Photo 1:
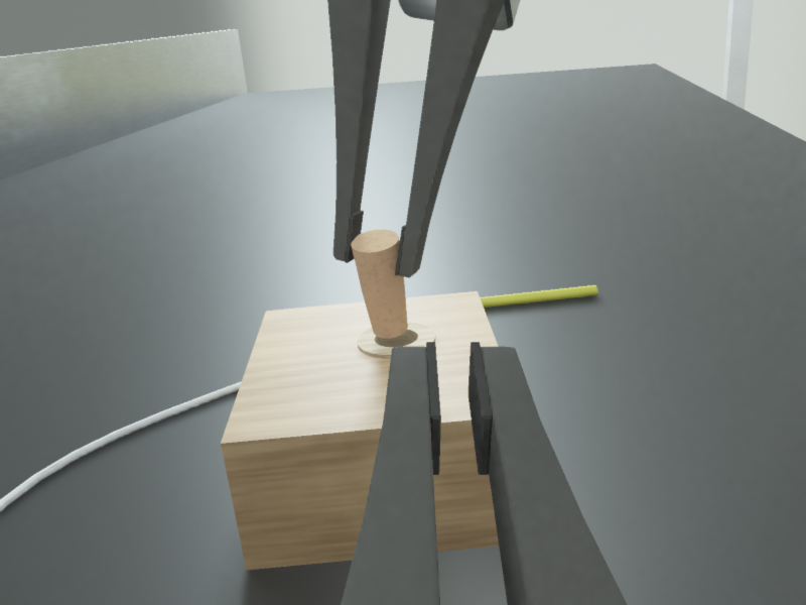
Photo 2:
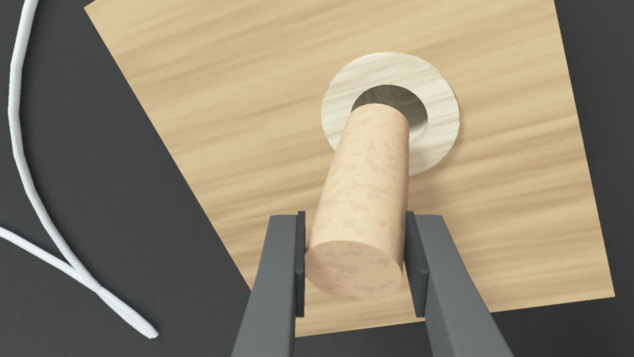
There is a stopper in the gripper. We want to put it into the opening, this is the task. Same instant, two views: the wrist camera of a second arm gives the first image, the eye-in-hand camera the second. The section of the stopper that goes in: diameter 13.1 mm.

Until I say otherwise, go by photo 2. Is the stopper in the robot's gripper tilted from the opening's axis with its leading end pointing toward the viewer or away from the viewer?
Toward
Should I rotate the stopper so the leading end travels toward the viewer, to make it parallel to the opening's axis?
No
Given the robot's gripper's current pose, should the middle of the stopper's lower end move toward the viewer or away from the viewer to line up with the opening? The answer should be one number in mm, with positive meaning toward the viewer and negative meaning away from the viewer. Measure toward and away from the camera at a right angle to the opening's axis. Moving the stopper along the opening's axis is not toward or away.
0.4
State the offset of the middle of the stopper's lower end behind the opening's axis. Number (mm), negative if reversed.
0.4
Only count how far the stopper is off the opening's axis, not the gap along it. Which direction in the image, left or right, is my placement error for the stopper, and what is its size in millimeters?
Left, 1.6 mm
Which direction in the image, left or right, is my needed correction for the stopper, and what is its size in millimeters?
Right, 1.6 mm
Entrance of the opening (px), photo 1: (396, 337)
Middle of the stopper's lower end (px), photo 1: (390, 328)
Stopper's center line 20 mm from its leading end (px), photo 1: (380, 272)
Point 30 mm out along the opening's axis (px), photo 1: (387, 245)
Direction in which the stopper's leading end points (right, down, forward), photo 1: [0.14, 0.84, 0.53]
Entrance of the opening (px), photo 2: (388, 120)
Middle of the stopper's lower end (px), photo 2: (377, 128)
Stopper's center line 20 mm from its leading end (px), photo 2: (361, 214)
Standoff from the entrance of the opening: 3.2 mm
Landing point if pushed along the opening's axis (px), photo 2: (379, 120)
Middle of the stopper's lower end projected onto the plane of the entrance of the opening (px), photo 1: (391, 337)
